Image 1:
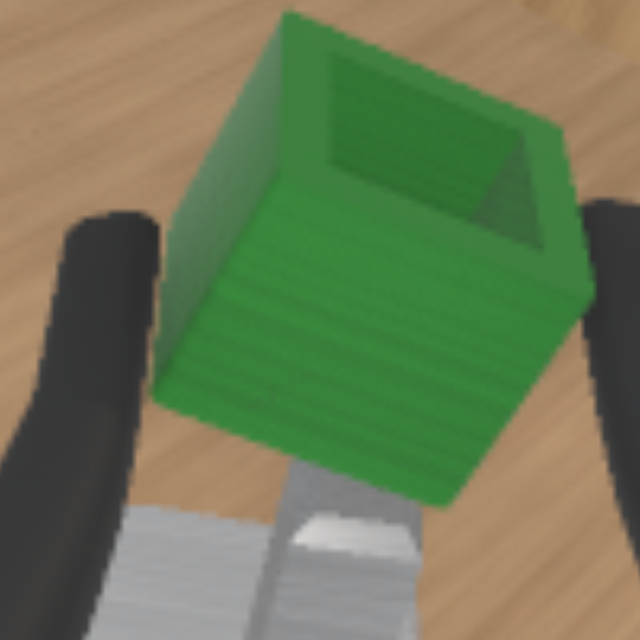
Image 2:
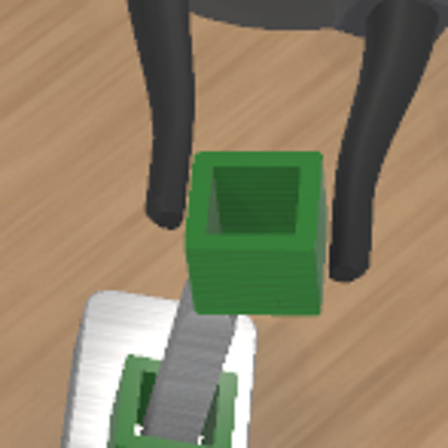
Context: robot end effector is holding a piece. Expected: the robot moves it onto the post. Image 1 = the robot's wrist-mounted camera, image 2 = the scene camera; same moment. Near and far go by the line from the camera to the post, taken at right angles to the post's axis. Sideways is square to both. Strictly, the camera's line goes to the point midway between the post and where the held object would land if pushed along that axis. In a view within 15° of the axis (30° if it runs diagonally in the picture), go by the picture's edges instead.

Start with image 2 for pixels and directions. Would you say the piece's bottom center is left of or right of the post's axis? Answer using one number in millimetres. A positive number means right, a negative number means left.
6
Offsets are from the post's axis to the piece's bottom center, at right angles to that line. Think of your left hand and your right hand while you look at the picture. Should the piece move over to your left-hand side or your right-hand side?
It should move over to the left-hand side.
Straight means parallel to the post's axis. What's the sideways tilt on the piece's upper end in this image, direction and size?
Left, 14°
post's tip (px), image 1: [360, 491]
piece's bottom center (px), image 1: [302, 362]
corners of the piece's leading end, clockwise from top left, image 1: [167, 218], [435, 325], [450, 516], [145, 404]
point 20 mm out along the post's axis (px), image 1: [426, 258]
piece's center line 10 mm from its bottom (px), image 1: [372, 248]
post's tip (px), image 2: [212, 299]
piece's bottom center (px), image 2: [261, 267]
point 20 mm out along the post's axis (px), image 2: [234, 229]
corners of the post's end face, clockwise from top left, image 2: [196, 282], [231, 288], [228, 316], [193, 310]
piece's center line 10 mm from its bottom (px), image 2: [257, 230]
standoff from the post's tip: 11 mm
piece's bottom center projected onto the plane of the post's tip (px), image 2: [249, 303]
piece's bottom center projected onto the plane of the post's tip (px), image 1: [272, 481]
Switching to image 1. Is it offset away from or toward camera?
Toward
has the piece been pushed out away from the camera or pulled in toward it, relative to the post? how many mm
pulled in toward the camera, 1 mm
